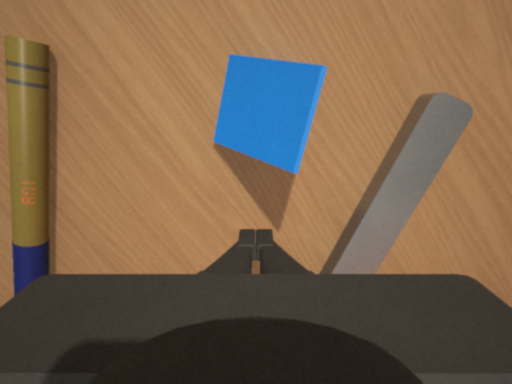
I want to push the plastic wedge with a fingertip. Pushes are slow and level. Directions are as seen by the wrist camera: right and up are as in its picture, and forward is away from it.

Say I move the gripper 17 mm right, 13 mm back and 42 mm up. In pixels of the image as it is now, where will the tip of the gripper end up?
[291, 153]

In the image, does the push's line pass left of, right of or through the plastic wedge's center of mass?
Right of it

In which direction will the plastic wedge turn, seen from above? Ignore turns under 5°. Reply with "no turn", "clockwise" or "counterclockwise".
counterclockwise

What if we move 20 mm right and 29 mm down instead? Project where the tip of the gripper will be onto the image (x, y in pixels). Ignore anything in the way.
[293, 291]

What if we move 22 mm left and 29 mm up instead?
[215, 181]

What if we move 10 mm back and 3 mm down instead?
[255, 246]

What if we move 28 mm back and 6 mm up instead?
[255, 231]
